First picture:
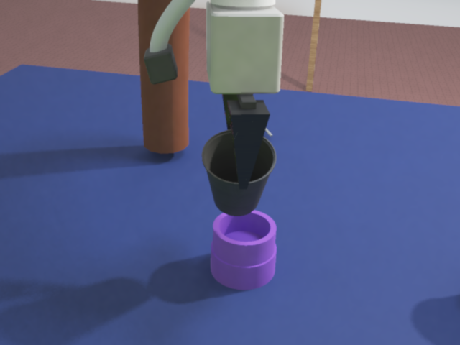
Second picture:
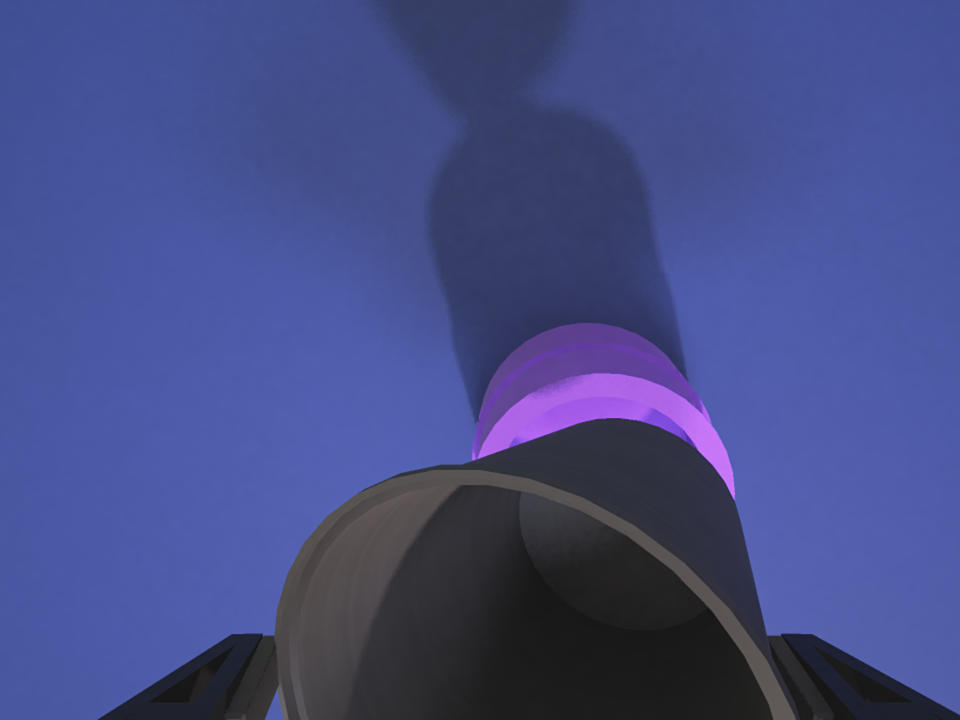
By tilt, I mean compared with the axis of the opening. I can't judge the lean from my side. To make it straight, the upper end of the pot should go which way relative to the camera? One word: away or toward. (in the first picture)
away
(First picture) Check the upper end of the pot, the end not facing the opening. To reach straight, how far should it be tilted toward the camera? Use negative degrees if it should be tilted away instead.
-19.9°
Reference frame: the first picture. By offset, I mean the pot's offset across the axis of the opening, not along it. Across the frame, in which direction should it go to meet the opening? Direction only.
right
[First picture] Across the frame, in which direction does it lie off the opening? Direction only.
left
